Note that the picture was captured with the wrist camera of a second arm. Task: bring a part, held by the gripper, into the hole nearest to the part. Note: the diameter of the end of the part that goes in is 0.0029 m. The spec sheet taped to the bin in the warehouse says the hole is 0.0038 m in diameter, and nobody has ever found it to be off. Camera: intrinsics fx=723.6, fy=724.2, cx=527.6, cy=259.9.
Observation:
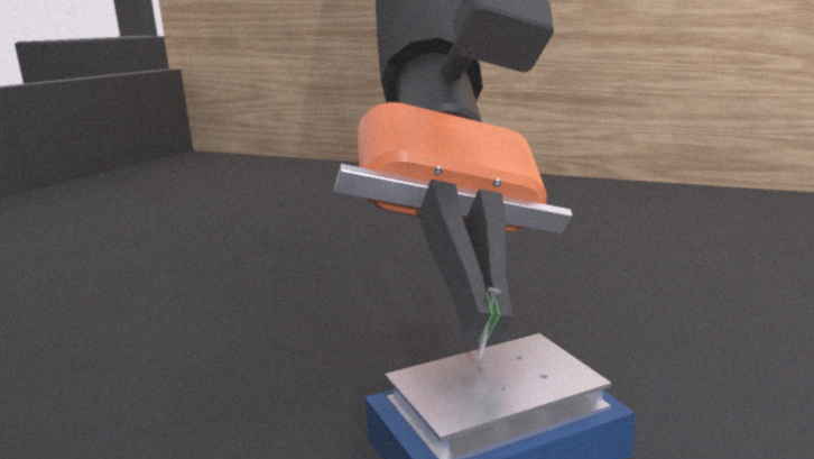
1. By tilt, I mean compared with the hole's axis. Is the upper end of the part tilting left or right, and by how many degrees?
Right, 14 degrees

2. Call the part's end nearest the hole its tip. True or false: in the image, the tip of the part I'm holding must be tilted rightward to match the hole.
True

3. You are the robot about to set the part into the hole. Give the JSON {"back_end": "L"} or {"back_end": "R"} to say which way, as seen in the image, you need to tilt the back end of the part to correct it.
{"back_end": "L"}

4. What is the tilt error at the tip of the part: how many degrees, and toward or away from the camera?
9° toward the camera
